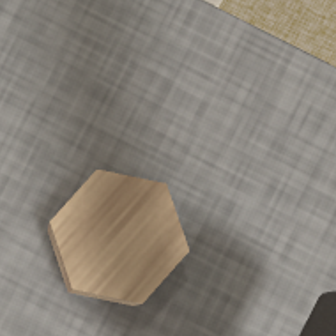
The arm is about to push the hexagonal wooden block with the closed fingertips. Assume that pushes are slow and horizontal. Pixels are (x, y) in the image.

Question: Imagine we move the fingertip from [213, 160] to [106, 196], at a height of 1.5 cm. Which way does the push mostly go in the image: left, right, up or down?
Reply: left

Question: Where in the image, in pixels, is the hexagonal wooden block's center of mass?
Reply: [115, 239]

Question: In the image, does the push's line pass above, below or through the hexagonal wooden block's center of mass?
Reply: Above it

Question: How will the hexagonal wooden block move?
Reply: It slides, and turns counterclockwise by about 35° (seen from above).
